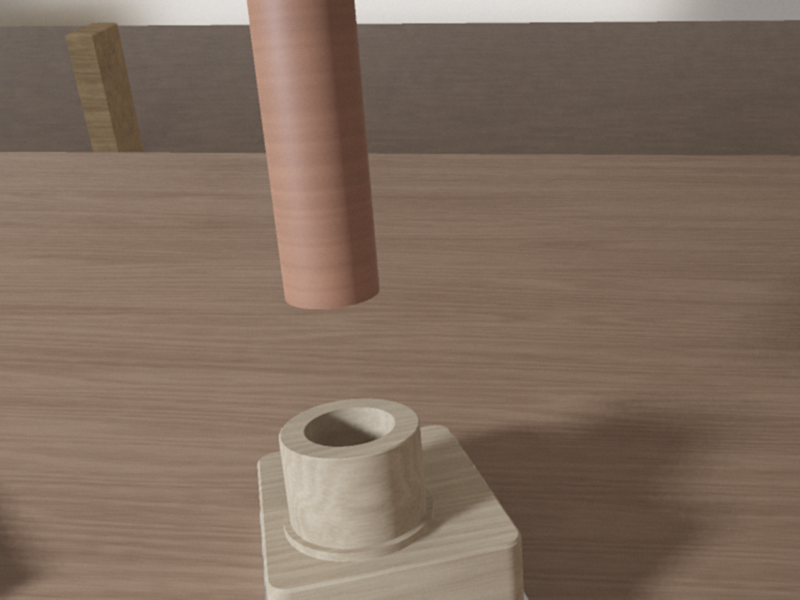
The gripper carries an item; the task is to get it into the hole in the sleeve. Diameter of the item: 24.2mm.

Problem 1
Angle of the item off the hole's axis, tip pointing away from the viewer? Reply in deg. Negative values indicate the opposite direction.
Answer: 3.7

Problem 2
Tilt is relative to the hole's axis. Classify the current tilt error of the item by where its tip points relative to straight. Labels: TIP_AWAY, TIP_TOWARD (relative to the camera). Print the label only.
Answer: TIP_AWAY

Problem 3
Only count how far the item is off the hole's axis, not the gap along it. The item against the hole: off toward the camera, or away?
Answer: toward the camera
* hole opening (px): (349, 425)
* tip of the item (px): (332, 293)
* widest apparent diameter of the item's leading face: 95 px
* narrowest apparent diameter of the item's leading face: 29 px
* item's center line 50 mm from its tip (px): (310, 90)
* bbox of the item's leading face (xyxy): [285, 278, 379, 309]
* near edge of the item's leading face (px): (334, 308)
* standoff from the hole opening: 40 mm
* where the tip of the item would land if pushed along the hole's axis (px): (348, 436)
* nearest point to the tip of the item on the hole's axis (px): (334, 286)
